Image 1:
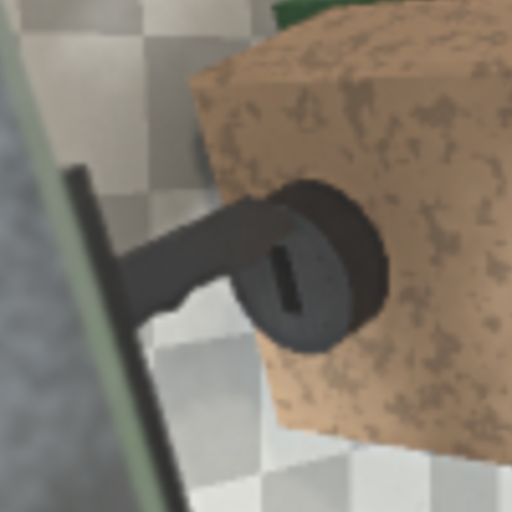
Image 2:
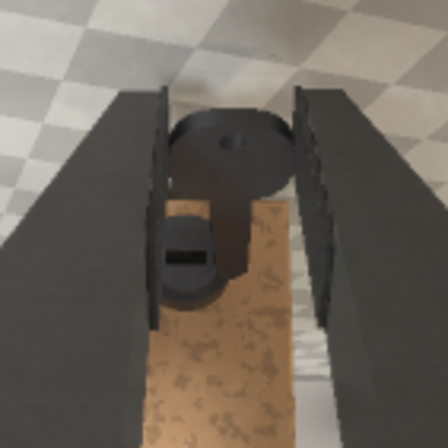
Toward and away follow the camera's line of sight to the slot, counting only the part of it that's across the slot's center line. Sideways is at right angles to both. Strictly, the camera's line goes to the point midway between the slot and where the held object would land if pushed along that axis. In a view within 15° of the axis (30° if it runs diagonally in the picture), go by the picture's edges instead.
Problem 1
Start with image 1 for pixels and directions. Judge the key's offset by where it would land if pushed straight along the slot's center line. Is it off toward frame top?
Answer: Yes
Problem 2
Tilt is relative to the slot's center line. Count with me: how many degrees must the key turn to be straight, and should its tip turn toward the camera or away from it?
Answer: 13 degrees, away from the camera.
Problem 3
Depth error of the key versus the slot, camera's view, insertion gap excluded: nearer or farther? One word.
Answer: nearer
